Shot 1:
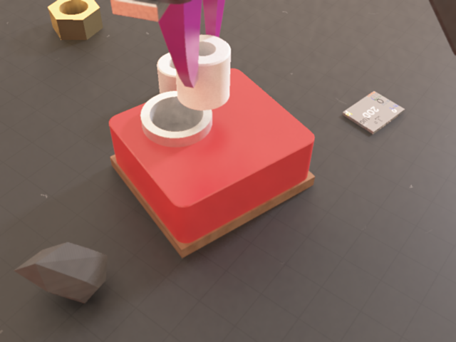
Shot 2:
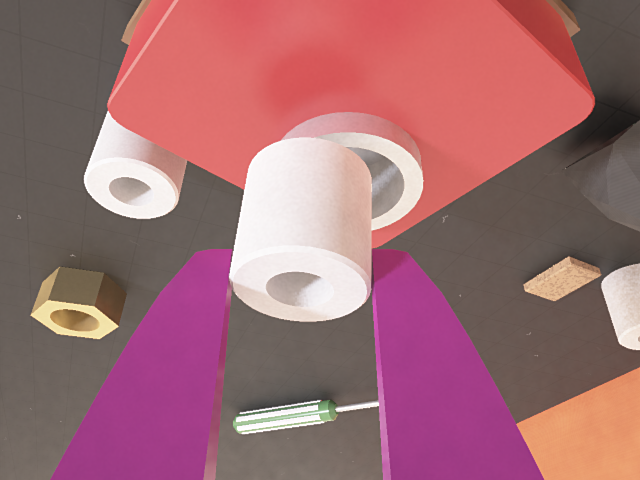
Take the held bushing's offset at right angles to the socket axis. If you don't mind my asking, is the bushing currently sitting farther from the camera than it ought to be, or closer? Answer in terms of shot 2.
closer
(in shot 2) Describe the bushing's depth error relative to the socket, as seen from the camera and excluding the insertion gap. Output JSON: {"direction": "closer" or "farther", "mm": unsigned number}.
{"direction": "closer", "mm": 11.9}
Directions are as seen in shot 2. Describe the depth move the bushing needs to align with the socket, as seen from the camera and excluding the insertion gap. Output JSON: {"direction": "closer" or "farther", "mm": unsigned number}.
{"direction": "farther", "mm": 11.9}
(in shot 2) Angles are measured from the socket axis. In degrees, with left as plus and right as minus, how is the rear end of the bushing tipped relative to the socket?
+2°
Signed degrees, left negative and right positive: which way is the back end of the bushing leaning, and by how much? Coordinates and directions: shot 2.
-2°
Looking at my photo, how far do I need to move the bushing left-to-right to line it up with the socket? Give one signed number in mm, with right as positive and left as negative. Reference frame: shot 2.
+8.3 mm
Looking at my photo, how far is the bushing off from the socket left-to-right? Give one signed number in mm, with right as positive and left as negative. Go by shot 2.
-8.3 mm
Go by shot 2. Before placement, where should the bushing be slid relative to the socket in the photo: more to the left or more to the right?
It should be slid more to the right.
